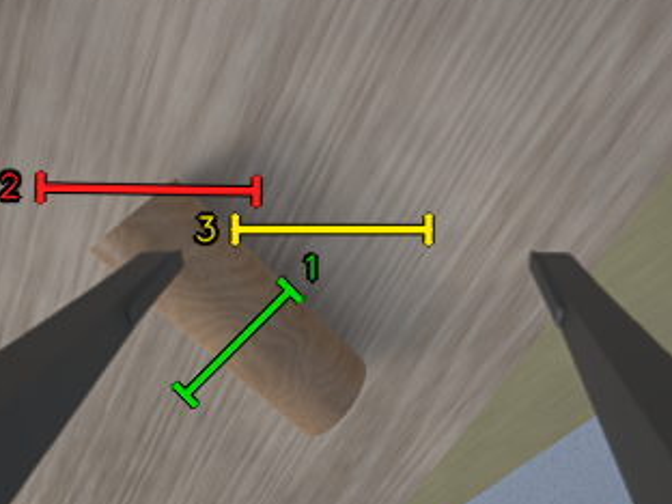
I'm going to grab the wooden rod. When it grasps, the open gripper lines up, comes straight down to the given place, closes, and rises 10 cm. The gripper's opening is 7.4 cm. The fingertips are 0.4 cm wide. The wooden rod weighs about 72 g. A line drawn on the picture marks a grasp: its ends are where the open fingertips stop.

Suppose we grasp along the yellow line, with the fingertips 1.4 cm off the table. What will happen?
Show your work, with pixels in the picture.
Open fingertips: (235, 229) and (428, 229)
Way in: a finger hits the wooden rod at (199, 256).
Answer: A finger hits the wooden rod on the way in.
